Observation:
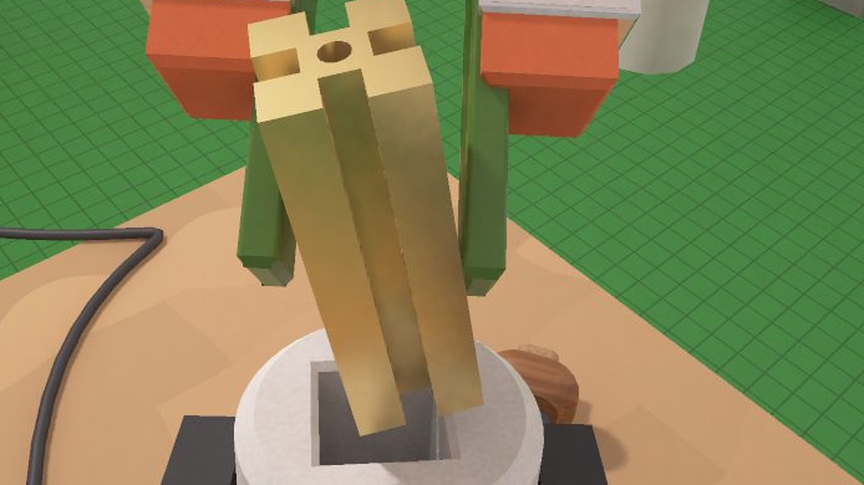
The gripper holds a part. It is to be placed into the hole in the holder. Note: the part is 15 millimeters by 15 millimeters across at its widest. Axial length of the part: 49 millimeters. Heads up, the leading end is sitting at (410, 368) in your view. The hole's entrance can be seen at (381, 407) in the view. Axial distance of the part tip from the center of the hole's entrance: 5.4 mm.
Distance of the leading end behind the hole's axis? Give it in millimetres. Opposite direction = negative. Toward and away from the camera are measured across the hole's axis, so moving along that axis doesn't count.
+1
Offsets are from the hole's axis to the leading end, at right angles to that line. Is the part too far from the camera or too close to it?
Too far from the camera, by 1 mm.
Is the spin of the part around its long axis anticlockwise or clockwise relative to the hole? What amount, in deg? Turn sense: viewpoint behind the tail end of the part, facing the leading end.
Anticlockwise, 5°
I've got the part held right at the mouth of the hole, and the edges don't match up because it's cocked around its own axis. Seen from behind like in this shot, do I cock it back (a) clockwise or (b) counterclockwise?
a
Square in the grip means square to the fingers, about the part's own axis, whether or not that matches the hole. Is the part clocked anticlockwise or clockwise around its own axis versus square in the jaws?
Anticlockwise
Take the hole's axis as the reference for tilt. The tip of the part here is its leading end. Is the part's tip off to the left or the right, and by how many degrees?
The right, 10°
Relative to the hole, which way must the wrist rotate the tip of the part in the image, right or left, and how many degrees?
Left, 10 degrees
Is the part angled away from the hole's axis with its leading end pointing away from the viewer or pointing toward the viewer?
Away
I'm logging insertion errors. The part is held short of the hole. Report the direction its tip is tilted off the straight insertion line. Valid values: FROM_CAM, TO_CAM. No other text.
FROM_CAM
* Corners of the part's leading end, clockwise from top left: (343, 334), (456, 306), (484, 404), (360, 436)
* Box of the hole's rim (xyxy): [317, 361, 452, 460]
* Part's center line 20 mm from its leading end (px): (385, 262)
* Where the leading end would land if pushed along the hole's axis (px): (408, 400)
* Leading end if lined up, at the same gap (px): (383, 375)
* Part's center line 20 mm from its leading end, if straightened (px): (418, 234)
